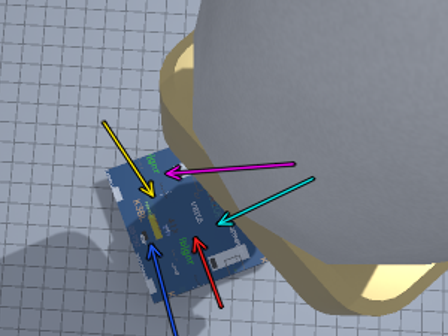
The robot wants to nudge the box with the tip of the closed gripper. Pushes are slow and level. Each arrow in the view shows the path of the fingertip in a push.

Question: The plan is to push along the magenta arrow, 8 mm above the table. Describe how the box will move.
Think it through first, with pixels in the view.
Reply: The push goes from [293, 164] to [167, 173].
In the view, it goes mostly left.
The center of mass is at [187, 217].
The push's line passes above the center of mass.
Pushing left, above the center of mass, turns it counterclockwise.
Answer: It slides, and turns counterclockwise by about 40° (seen from above).
